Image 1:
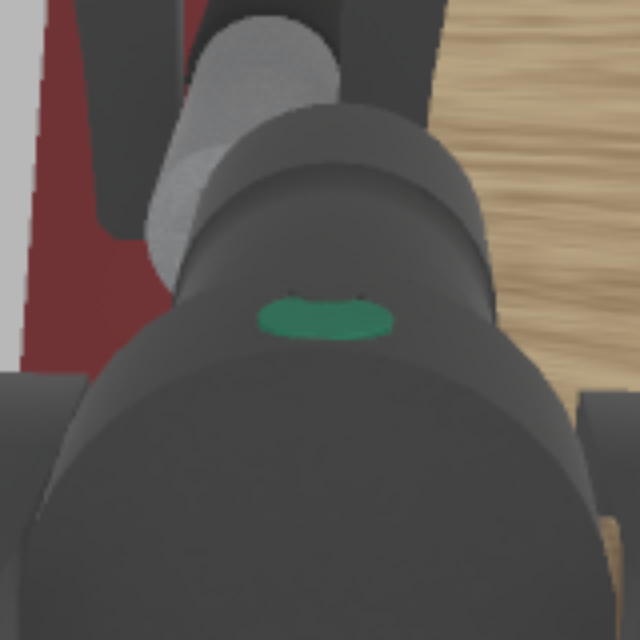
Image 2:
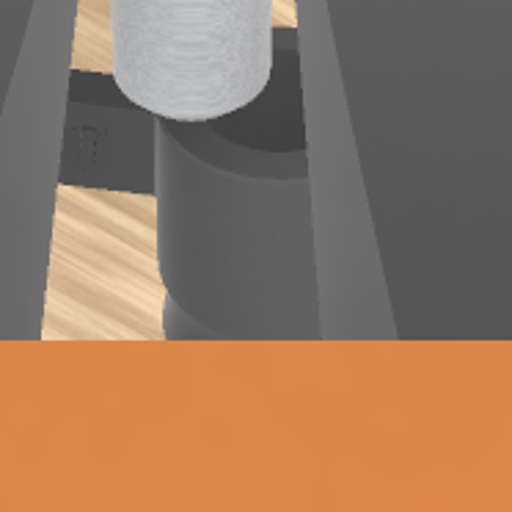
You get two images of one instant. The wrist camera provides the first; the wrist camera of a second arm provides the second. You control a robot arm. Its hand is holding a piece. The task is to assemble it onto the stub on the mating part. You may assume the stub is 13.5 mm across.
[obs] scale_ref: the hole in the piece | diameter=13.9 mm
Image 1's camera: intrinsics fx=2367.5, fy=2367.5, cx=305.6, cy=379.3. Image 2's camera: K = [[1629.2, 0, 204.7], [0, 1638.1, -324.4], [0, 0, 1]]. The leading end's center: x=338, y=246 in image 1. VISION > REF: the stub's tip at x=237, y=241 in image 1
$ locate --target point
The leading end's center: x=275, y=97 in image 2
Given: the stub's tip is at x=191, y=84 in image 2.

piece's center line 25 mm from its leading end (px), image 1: x=331, y=358
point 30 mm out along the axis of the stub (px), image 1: x=209, y=382
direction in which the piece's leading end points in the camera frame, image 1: [0.03, -0.33, 0.94]
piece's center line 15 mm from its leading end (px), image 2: x=272, y=231
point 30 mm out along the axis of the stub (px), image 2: x=192, y=340
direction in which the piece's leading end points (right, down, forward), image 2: [0.00, -0.91, -0.41]
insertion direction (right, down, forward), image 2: [0.00, -0.91, -0.42]
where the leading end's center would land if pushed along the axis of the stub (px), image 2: x=276, y=85
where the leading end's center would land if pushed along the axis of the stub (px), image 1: x=338, y=241
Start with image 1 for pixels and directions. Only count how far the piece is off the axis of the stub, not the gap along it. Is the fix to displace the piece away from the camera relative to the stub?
Yes
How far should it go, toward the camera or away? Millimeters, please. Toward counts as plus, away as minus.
-1.0 mm
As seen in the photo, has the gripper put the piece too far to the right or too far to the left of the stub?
It has put it too far to the right.
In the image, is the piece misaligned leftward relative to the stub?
No
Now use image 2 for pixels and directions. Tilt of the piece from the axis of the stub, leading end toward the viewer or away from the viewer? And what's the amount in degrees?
away, 1°
